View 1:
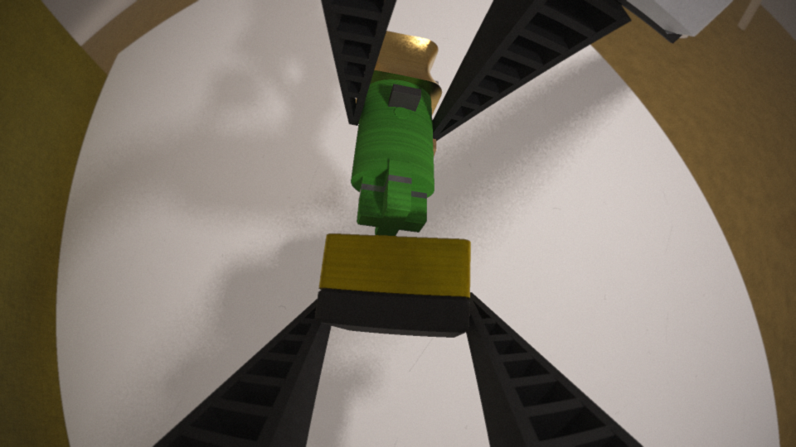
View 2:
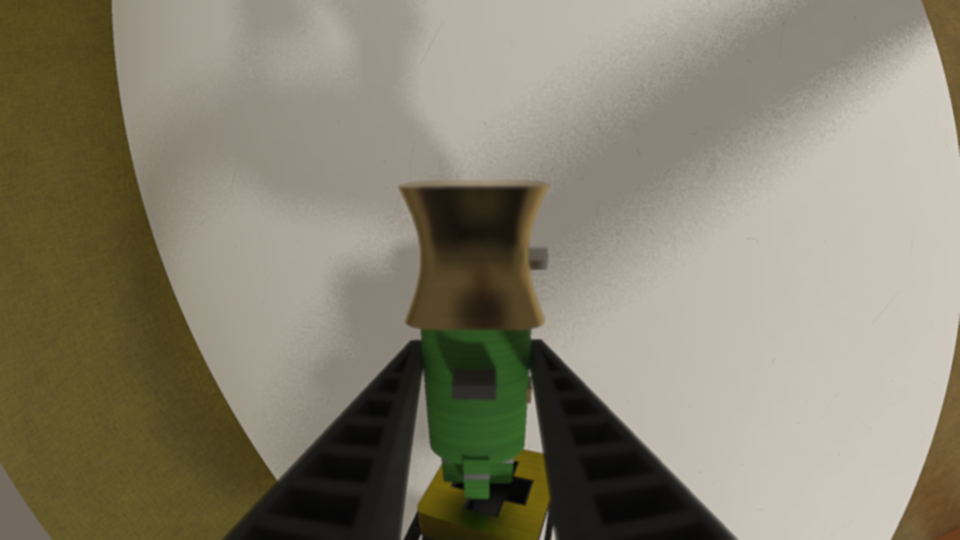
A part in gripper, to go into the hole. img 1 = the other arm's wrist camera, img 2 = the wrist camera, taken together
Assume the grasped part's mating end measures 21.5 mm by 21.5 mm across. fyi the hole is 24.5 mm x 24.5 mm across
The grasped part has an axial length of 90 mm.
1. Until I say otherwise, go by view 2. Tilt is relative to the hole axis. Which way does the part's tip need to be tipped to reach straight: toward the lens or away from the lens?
Away from the lens, by 5°.
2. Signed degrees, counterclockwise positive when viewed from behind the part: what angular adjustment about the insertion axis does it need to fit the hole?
-18
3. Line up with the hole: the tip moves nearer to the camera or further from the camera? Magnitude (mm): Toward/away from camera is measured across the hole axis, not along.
further, 4 mm
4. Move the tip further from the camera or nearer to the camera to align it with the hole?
further
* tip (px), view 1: (391, 224)
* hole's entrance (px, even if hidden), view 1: (401, 256)
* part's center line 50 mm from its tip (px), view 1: (396, 111)
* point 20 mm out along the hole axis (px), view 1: (405, 200)
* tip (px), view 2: (477, 475)
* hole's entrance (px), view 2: (492, 484)
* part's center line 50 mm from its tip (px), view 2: (475, 337)
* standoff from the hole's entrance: 9 mm
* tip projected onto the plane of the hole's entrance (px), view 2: (477, 491)
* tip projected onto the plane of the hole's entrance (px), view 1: (388, 251)
